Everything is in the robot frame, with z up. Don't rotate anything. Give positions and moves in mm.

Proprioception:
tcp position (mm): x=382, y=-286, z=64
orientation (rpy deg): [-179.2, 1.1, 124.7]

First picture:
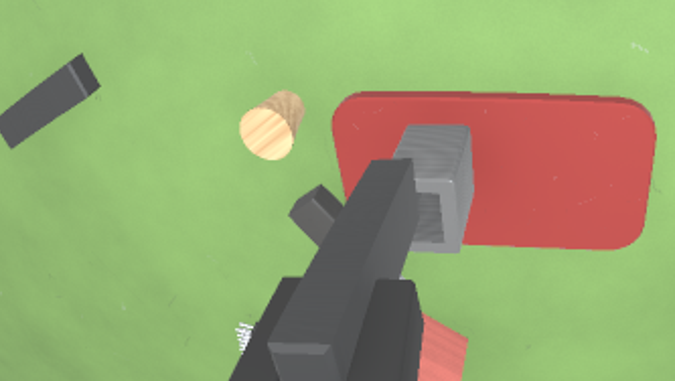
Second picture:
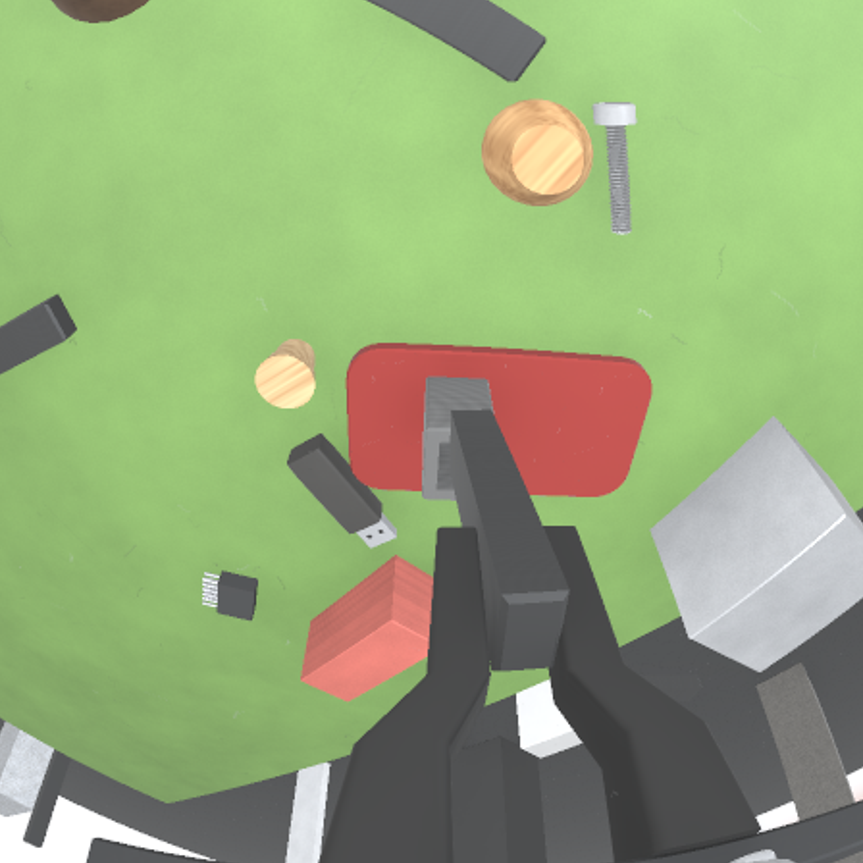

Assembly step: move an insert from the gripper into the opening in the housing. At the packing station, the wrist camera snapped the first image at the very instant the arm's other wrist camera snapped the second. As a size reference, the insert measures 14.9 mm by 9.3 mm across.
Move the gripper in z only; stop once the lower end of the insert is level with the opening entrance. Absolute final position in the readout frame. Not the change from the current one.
x=382, y=-286, z=47
